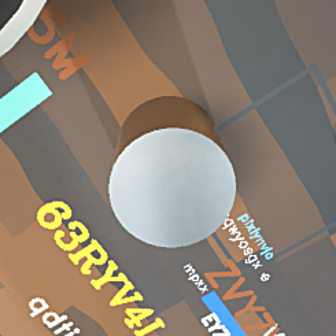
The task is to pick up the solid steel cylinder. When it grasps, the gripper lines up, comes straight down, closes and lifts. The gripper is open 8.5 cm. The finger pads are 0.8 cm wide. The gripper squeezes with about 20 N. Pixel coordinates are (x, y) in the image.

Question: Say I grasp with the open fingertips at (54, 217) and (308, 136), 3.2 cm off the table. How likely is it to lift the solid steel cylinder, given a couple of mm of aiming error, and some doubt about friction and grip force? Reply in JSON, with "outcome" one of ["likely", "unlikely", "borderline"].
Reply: {"outcome": "likely"}
